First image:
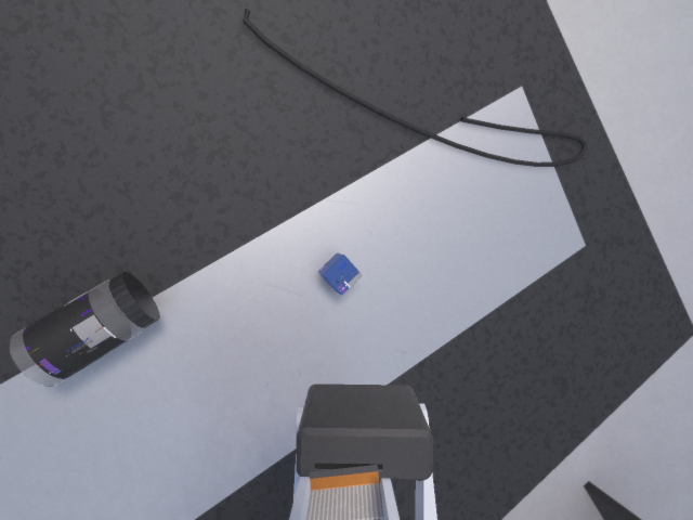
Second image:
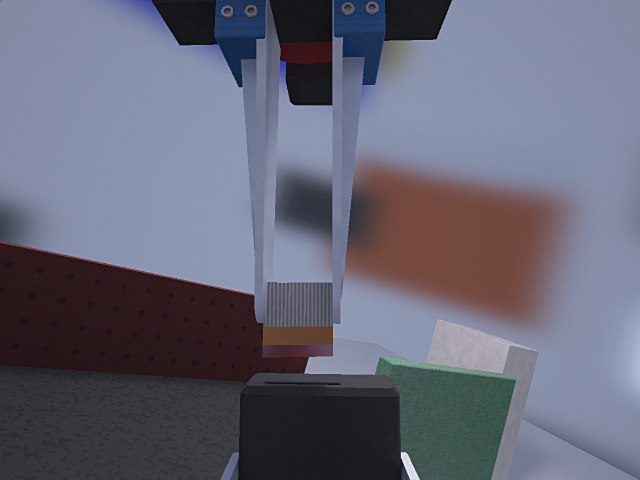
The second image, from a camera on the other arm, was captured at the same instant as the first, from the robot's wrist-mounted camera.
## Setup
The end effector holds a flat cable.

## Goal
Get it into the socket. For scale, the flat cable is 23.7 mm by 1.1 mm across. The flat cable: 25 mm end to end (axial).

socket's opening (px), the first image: (348, 467)
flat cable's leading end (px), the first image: (343, 469)
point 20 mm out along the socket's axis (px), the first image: (348, 504)
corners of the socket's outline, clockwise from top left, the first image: (315, 463), (382, 464), (382, 470), (315, 469)
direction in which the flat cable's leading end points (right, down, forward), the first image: [0.01, -0.07, 1.00]
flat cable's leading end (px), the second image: (297, 356)
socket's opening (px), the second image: (302, 383)
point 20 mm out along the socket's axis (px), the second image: (302, 320)
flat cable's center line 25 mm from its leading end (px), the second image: (298, 282)
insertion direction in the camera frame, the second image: [0.00, 1.00, -0.10]
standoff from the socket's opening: 7.6 mm
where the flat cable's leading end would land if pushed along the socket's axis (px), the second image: (297, 379)
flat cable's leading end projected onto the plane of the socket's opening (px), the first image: (343, 457)
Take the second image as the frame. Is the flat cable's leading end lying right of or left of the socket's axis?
left
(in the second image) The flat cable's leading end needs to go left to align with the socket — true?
no
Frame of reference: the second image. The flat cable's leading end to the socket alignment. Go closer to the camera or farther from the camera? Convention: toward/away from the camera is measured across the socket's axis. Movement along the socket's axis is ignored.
closer
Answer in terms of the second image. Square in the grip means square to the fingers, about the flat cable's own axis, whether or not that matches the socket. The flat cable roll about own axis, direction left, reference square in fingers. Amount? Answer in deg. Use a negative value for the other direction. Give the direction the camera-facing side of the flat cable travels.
-7
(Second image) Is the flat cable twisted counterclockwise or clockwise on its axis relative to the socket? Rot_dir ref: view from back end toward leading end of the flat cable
counterclockwise
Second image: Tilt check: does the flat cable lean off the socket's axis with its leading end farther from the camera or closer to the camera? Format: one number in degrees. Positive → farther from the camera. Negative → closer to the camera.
0
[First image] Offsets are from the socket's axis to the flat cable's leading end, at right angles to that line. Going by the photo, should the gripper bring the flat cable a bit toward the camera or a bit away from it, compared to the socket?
A bit away from the camera, 3.6 mm.
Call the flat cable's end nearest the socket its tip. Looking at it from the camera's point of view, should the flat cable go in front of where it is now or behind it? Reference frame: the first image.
behind
